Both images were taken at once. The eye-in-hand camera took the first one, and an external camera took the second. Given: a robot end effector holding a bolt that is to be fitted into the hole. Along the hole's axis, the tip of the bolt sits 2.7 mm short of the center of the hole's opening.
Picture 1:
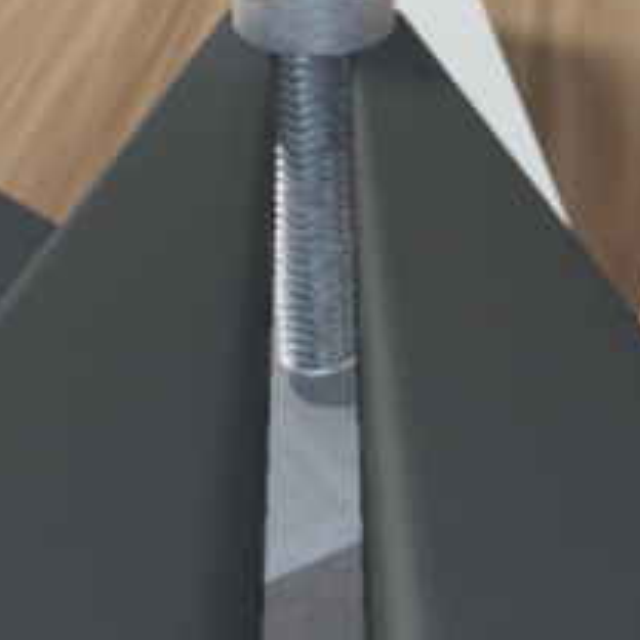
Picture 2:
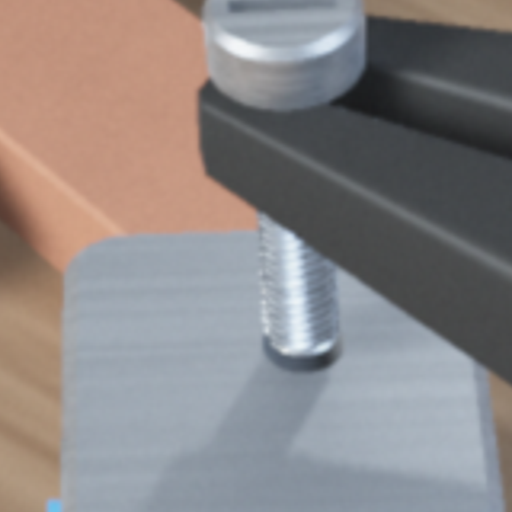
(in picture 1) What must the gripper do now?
Tilt the bolt's top 2 deg toward the camera, pivoting on its tip. Shift the bolt 1.1 mm right and 0.6 mm away from the camera. Then guide it straight in.
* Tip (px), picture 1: [317, 354]
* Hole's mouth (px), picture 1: [332, 379]
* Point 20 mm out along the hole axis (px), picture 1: [333, 147]
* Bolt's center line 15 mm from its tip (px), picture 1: [316, 175]
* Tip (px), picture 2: [302, 330]
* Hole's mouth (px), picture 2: [303, 343]
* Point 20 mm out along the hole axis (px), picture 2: [302, 153]
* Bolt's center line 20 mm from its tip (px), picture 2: [290, 135]
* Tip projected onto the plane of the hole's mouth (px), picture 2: [303, 354]
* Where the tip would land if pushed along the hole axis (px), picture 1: [317, 384]
